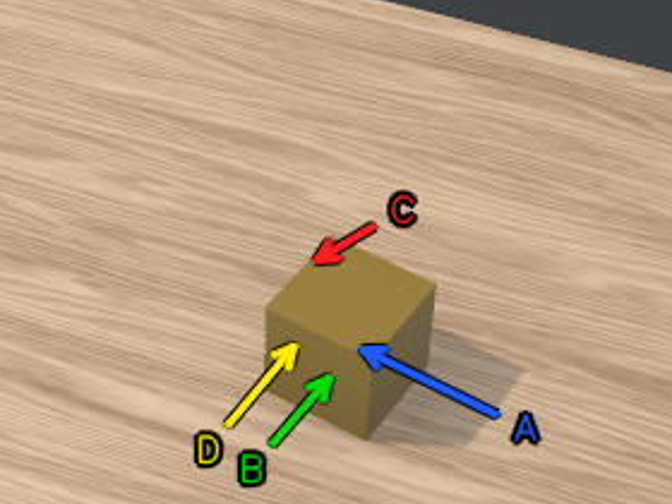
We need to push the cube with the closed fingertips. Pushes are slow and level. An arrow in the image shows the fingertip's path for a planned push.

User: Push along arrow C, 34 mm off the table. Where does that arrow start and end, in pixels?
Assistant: From (372, 226) to (317, 260)

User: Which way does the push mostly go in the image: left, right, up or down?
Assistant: left

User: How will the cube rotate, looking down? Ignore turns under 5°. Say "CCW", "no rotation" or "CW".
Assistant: CCW
